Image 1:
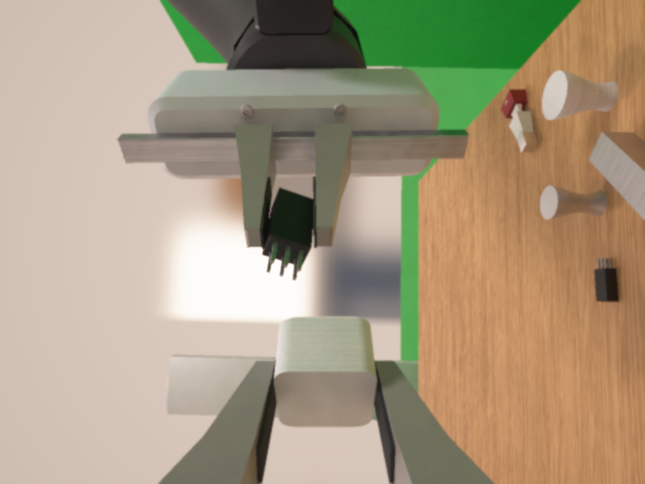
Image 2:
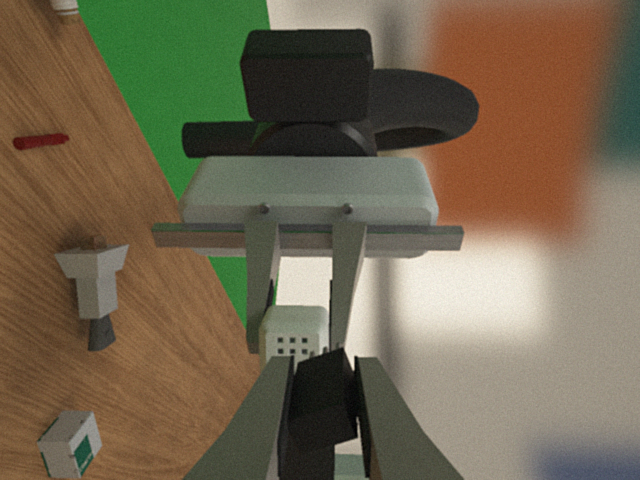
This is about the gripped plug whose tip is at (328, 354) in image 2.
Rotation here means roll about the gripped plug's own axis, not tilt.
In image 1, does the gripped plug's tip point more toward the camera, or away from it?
toward
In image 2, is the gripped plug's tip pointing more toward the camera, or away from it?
away
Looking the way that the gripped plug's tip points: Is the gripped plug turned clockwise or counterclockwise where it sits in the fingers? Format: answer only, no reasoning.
counterclockwise
